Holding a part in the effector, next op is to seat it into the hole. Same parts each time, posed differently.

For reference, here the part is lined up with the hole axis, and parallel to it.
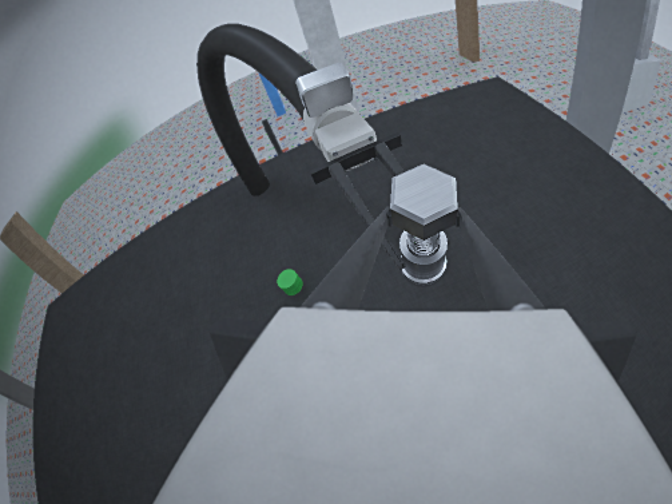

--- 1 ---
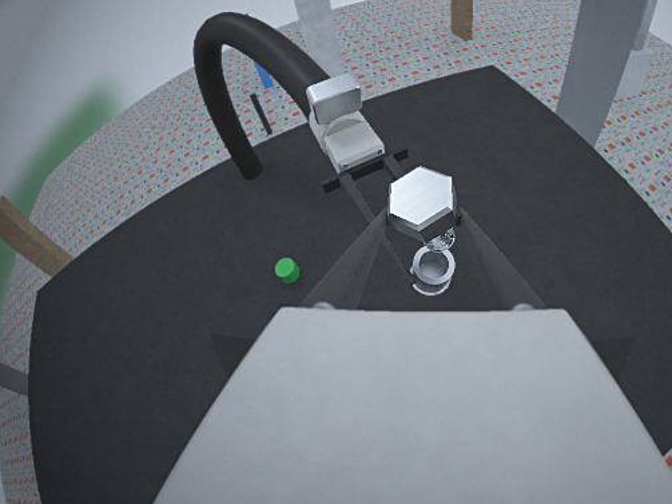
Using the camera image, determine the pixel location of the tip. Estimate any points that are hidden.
(439,238)
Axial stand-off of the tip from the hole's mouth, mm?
Unclear at this size: roughly 27 to 51 mm. A closer look would help.

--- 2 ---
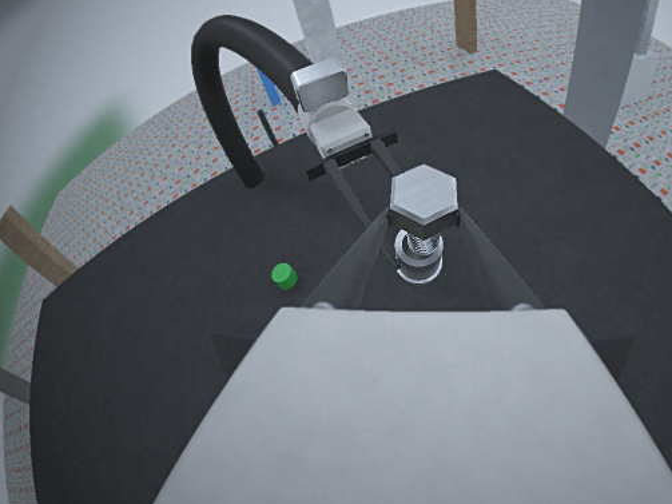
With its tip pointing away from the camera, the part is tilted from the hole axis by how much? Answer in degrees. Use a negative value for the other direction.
-2
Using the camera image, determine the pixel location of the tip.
(423,241)
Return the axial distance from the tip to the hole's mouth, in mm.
0 mm

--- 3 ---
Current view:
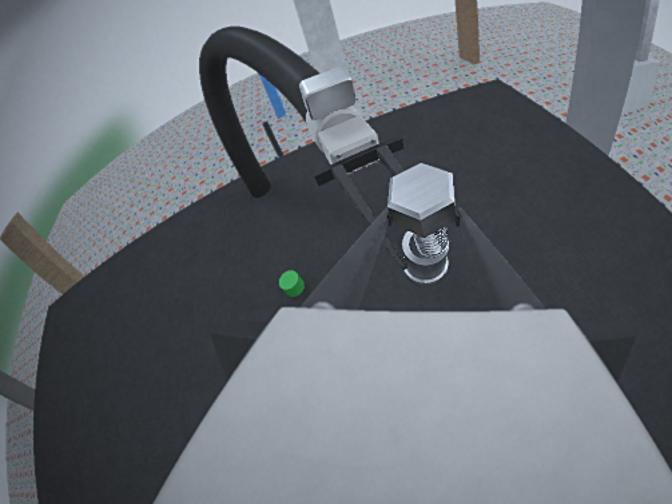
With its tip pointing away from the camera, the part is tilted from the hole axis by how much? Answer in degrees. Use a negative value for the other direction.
-4
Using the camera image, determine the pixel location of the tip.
(432,243)
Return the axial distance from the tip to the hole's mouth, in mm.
7 mm

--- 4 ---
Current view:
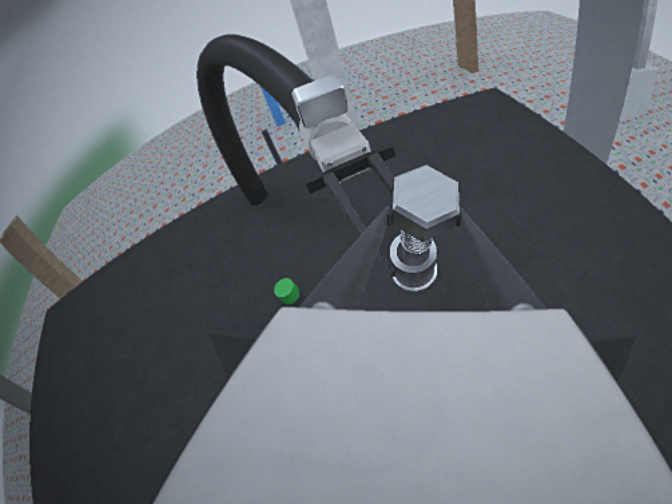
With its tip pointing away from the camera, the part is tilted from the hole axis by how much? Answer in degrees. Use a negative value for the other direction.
5
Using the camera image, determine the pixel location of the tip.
(415,239)
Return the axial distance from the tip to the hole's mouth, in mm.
8 mm

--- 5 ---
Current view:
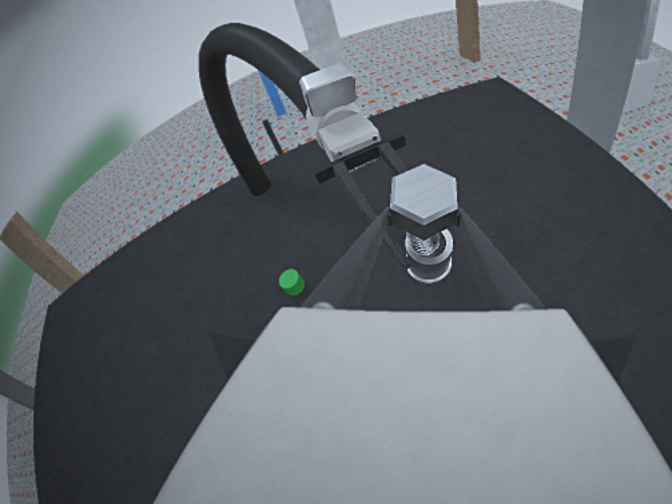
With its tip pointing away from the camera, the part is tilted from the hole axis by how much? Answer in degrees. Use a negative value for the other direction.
0
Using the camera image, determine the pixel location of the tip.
(423,241)
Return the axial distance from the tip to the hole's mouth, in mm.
2 mm
